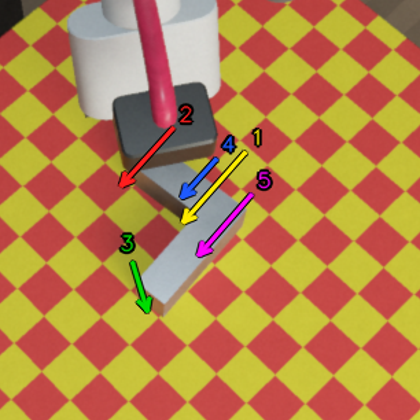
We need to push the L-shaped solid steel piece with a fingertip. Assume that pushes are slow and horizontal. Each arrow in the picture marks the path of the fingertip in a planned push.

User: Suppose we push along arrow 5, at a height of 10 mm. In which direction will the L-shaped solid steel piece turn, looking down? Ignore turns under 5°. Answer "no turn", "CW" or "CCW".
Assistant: CW
